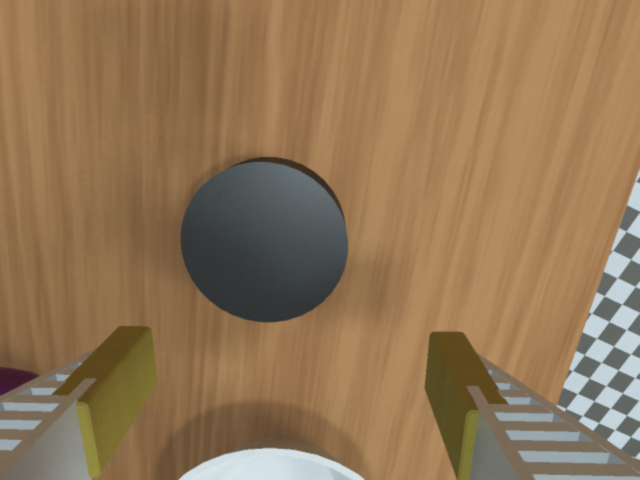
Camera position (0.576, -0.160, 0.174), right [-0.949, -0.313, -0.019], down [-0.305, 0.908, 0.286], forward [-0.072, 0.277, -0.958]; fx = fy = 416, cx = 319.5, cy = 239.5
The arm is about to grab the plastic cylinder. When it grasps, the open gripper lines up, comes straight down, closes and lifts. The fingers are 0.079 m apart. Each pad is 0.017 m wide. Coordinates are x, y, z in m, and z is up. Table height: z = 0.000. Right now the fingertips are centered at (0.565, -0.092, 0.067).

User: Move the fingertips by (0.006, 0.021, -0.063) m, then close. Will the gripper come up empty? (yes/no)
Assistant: yes
